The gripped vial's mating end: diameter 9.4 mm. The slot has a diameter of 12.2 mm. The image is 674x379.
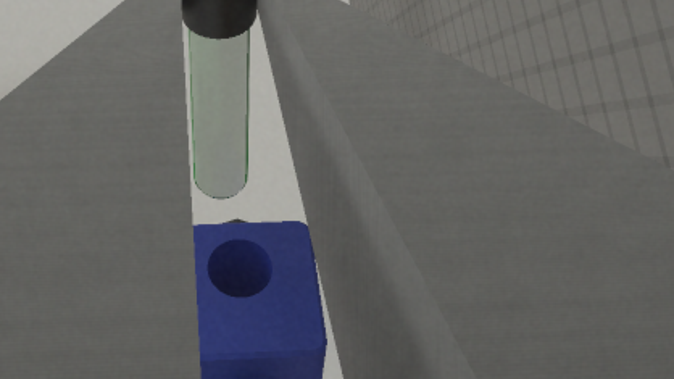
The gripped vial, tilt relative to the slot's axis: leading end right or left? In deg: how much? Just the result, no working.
0.9 degrees right

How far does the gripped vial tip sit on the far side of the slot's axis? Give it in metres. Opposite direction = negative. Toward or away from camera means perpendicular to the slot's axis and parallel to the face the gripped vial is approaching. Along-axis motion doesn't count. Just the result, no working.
0.0021
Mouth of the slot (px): (239, 267)
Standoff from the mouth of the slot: 0.0236 m
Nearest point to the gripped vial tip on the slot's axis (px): (242, 189)
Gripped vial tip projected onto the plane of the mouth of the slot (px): (219, 256)
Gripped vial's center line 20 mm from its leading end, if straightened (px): (221, 101)
